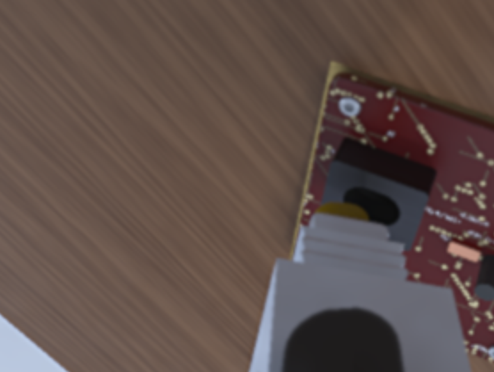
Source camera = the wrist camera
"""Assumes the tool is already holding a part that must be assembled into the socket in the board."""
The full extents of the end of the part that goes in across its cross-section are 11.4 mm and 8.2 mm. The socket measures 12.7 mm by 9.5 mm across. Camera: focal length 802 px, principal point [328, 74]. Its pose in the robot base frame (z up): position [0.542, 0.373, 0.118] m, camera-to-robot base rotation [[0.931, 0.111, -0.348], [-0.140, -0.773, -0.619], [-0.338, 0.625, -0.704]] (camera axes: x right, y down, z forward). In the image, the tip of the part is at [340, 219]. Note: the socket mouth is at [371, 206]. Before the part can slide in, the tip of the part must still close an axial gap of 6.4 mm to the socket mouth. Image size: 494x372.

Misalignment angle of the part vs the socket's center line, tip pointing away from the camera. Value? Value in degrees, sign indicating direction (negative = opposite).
17
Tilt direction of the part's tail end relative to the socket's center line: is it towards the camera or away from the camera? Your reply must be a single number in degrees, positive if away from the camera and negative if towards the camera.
-17
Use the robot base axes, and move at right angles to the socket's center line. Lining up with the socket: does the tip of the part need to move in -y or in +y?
-y
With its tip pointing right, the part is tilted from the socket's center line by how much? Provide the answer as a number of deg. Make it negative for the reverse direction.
-15
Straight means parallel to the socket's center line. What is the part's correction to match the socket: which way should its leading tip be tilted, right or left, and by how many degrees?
Right, 15 degrees
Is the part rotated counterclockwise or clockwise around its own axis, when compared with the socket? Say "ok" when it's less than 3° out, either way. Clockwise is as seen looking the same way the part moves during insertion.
ok
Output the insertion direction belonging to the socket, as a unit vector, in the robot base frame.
[-0.03, -0.10, -0.99]
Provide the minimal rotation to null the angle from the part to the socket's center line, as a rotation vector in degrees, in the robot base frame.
[9, -20, 2]
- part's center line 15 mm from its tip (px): [342, 264]
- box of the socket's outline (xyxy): [343, 186, 400, 226]
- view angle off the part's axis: 34°
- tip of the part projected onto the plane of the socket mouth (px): [350, 198]
